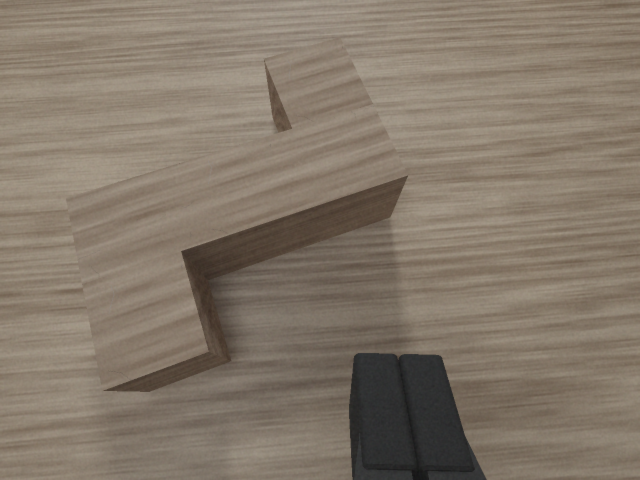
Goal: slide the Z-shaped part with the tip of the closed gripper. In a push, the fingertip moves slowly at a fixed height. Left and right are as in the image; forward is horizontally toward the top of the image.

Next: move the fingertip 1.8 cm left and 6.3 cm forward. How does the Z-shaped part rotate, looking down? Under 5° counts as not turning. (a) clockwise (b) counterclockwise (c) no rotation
b
